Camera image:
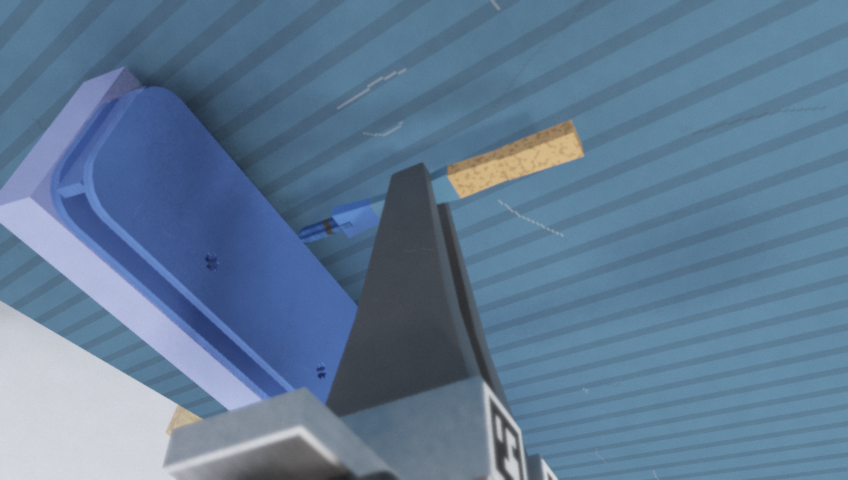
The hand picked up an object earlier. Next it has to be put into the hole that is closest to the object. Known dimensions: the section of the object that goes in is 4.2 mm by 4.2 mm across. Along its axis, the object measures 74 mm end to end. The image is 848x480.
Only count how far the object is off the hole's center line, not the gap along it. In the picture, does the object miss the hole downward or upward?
It misses upward in the picture.

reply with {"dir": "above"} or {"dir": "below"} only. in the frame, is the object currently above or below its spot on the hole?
{"dir": "above"}

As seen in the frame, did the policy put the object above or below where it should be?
Above

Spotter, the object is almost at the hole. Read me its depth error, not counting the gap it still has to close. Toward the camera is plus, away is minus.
-2.4 mm

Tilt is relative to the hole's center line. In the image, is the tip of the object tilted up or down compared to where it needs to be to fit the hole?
down

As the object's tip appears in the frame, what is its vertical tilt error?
Tip tilted down

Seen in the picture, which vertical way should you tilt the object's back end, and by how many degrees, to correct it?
Down, 7°

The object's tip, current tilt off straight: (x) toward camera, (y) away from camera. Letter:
x

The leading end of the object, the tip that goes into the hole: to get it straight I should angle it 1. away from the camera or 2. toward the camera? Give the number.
1

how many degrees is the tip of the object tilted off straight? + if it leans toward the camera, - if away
+8°
